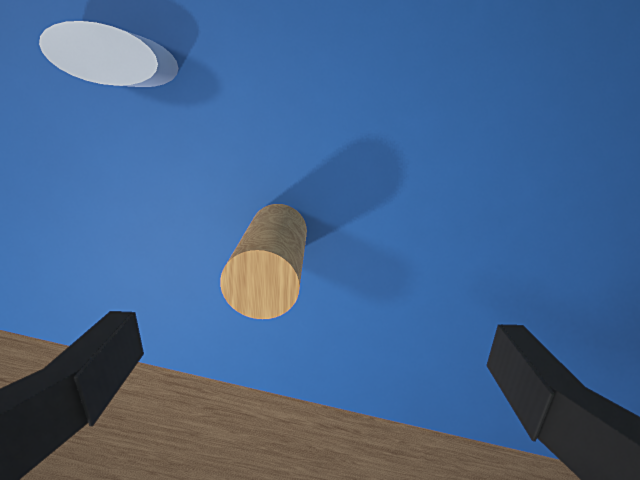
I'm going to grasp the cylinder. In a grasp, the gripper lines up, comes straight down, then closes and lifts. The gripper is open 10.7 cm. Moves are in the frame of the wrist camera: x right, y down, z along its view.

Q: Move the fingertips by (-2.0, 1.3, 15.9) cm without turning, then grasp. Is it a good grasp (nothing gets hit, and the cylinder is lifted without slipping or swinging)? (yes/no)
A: no

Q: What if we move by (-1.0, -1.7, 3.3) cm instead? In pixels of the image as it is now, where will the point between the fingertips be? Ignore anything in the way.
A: (292, 271)

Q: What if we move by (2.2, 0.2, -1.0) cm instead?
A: (397, 355)
